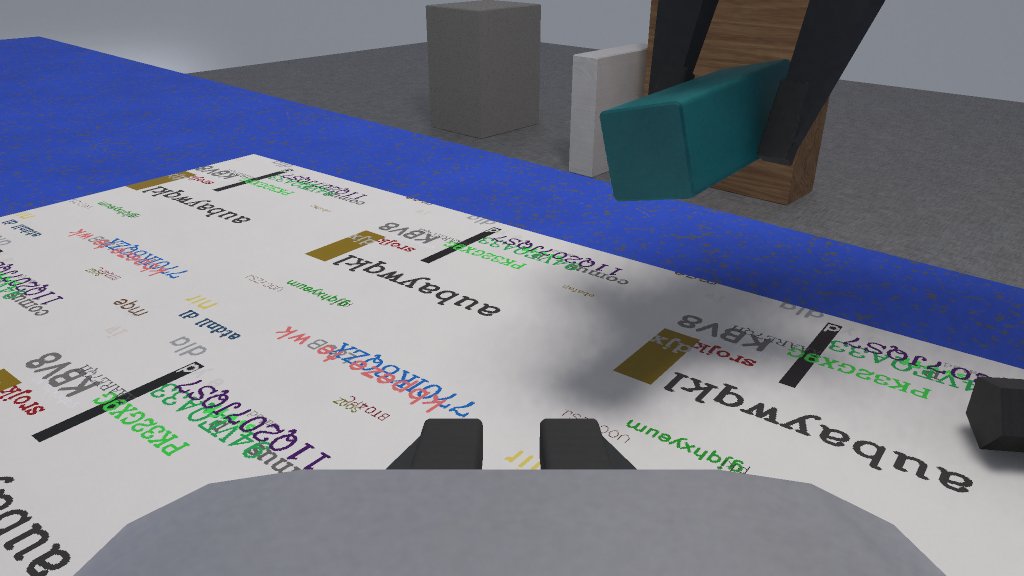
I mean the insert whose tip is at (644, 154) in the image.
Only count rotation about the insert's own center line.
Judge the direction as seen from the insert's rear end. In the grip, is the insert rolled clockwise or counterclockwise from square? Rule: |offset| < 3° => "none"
Clockwise
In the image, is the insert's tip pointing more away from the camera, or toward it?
Toward
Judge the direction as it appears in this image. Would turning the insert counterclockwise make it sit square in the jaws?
No
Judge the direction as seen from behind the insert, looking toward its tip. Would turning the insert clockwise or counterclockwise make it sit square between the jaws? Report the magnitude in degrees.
Counterclockwise, 14.7°
